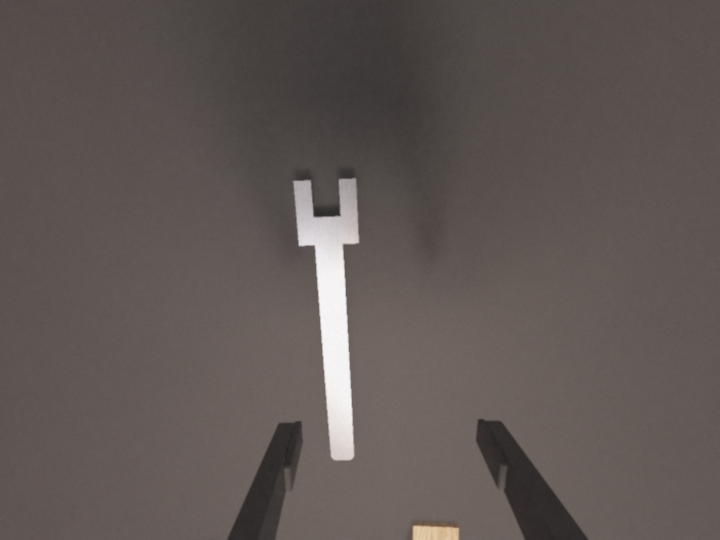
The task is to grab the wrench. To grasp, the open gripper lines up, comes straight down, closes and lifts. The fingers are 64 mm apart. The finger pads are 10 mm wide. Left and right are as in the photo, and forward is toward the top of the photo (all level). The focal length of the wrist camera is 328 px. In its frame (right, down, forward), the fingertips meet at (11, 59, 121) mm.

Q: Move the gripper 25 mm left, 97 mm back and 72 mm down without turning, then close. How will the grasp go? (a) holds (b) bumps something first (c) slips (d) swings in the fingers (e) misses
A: e

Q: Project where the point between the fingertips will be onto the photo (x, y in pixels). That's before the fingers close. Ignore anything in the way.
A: (338, 476)

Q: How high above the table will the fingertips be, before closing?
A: 7 mm
